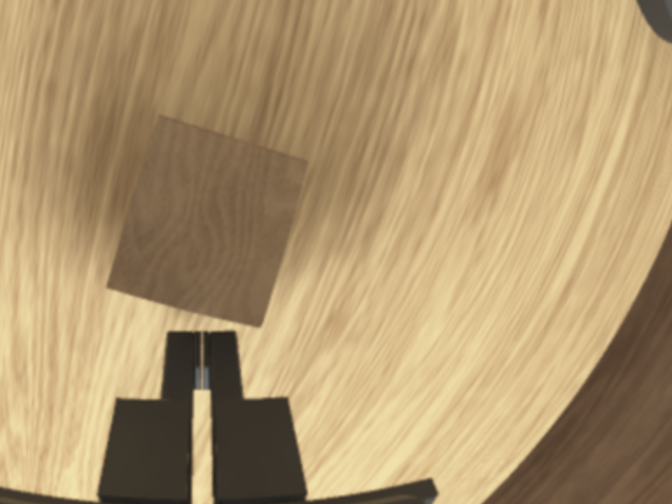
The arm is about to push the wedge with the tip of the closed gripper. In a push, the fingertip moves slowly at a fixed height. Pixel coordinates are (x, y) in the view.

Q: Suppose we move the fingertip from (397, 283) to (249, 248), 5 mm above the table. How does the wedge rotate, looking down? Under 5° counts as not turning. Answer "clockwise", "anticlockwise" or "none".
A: none
